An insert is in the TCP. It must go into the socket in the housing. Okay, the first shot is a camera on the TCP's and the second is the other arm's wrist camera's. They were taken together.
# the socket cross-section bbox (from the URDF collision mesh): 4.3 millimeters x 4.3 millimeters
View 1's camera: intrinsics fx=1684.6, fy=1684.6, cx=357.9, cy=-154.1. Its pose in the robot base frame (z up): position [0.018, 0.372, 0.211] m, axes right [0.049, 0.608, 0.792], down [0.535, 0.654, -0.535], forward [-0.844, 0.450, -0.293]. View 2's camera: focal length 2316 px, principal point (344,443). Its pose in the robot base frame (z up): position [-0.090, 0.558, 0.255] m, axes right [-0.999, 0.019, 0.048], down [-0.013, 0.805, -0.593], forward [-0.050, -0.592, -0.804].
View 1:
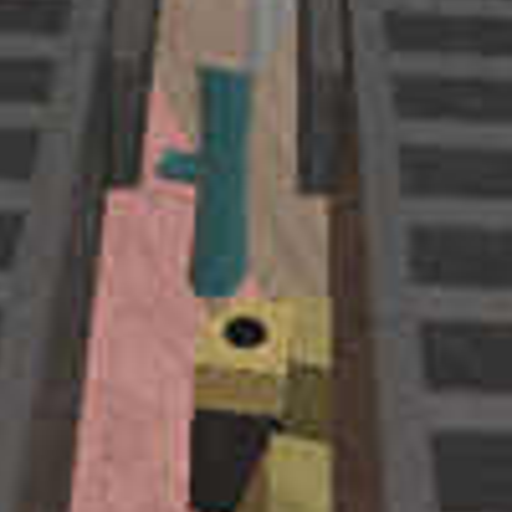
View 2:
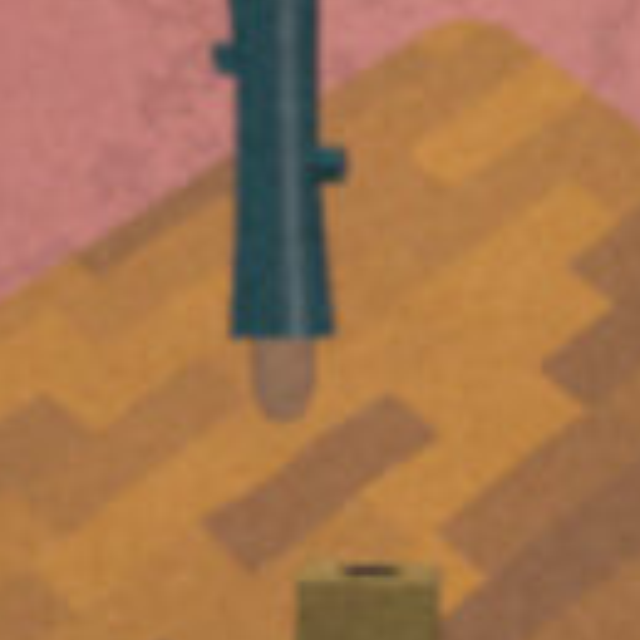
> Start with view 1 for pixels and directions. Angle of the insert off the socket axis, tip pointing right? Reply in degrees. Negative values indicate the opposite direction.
0

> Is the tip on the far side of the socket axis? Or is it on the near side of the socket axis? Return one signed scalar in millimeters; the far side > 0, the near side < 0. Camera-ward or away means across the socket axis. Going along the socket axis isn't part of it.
-5.9

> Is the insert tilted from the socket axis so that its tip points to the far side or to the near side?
Far side

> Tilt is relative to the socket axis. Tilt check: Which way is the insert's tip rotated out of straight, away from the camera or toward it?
The tip is rotated 2° away from the camera.

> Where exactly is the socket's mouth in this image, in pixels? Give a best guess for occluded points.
(245,332)

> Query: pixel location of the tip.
(216,308)

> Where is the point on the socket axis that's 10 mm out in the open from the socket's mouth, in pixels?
(250,261)

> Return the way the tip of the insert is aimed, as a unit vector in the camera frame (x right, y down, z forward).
[-0.08, 0.82, 0.56]

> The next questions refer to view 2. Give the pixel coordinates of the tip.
(284,419)

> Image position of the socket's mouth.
(370,571)

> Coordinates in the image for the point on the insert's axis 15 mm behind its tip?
(278,195)

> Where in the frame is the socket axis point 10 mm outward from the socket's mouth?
(373,421)

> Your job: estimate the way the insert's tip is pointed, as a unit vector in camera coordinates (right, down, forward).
[0.02, 1.00, 0.10]

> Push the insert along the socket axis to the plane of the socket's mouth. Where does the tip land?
(281,563)

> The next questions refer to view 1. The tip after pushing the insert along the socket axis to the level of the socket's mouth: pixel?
(213,378)
